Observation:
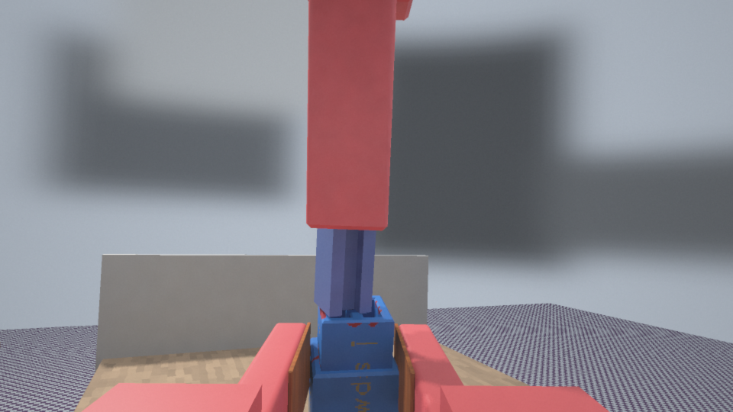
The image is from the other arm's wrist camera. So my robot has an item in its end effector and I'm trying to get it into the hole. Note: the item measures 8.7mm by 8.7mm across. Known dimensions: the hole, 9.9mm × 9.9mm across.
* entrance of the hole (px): (354, 307)
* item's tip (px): (341, 307)
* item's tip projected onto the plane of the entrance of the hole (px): (341, 309)
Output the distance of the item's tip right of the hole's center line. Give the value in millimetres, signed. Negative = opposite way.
-2.4
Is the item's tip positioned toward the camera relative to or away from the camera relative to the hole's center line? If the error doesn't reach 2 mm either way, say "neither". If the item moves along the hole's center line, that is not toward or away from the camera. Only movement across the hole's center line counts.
neither
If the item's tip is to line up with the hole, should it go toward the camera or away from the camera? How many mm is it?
away, 1.2 mm
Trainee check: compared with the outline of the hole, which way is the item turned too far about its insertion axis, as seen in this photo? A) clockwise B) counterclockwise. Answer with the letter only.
B
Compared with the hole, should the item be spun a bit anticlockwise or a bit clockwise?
clockwise
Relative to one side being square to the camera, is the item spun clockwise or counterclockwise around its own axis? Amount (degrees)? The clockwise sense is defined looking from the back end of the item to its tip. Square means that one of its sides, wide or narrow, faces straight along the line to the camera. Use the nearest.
counterclockwise, 23°
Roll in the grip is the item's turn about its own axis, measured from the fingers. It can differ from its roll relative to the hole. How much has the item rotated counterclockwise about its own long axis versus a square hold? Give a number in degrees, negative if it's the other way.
27
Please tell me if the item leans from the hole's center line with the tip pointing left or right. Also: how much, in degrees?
left, 1°
